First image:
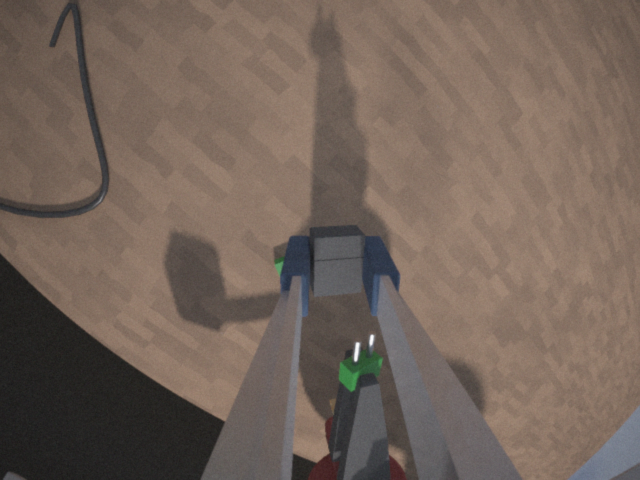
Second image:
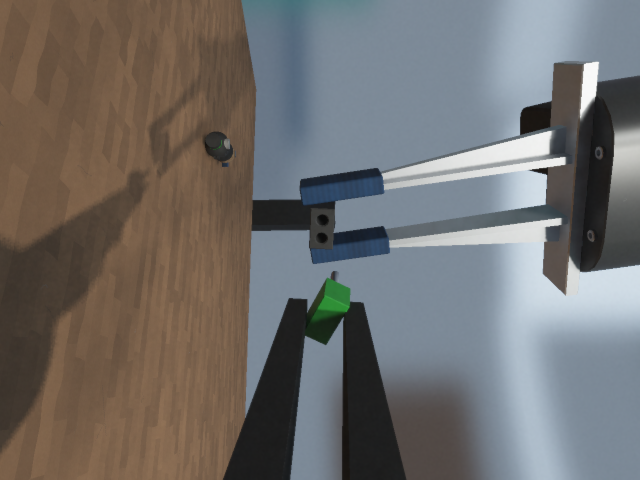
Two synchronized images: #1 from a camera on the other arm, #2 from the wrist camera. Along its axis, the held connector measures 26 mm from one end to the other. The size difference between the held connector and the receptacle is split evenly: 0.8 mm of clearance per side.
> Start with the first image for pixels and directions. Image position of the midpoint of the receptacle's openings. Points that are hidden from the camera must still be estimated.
(334,288)
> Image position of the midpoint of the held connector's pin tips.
(365,336)
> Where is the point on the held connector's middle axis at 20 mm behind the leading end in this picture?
(360,369)
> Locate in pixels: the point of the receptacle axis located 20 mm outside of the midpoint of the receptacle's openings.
(333,329)
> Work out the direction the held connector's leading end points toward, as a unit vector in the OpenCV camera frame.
[0.02, -0.91, -0.42]
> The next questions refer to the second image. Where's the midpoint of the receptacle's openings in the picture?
(321,229)
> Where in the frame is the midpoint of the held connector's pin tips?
(330,282)
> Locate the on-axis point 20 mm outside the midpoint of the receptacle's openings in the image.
(319,249)
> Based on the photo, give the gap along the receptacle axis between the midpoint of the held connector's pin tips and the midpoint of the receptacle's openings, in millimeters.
22 mm
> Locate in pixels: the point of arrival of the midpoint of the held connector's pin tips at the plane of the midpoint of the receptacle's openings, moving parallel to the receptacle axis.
(331,257)
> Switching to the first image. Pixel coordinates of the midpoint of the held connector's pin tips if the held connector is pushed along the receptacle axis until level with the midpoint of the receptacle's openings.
(369,291)
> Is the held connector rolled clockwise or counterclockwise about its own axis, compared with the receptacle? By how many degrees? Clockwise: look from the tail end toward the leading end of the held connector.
Clockwise, 23°
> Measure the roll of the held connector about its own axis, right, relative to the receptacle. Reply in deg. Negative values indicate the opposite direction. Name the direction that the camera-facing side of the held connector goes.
+23
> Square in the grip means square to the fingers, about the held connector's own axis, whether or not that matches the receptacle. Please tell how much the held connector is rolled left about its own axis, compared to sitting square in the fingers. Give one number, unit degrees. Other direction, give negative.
-23
